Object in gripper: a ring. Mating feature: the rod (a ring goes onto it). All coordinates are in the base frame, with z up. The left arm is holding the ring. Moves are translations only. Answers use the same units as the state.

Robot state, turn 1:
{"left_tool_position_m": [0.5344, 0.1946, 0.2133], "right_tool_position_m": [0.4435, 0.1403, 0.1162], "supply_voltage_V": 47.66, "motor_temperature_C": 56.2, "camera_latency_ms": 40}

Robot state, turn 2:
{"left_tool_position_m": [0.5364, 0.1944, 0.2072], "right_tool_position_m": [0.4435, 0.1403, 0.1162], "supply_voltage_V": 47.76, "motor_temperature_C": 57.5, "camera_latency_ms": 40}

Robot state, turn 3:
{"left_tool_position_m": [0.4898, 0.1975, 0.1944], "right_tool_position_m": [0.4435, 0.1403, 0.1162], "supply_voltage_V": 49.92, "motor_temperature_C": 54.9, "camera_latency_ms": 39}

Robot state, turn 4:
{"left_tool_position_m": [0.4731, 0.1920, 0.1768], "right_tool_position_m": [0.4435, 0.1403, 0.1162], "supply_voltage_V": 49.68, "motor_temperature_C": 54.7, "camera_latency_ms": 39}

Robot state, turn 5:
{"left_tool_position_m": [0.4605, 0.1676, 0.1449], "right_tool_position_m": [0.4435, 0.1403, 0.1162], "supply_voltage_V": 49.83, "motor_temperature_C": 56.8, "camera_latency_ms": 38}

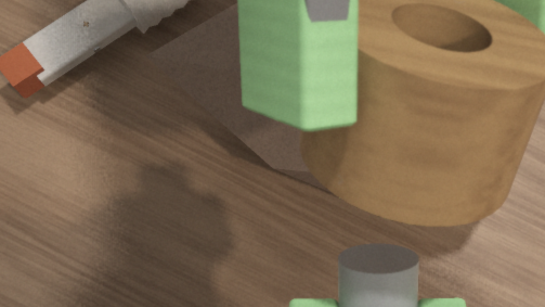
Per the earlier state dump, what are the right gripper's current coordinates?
[0.4435, 0.1403, 0.1162]

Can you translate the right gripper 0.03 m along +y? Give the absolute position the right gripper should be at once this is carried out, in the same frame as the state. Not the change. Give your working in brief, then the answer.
Now at [0.4435, 0.1403, 0.1162]
Move by [0.0000, 0.0300, 0.0000]
x: 0.4435 + 0.0000 = 0.4435
y: 0.1403 + 0.0300 = 0.1703
z: 0.1162 + 0.0000 = 0.1162
Answer: [0.4435, 0.1703, 0.1162]

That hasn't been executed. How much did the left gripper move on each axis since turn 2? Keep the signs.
[-0.0759, -0.0268, -0.0623]
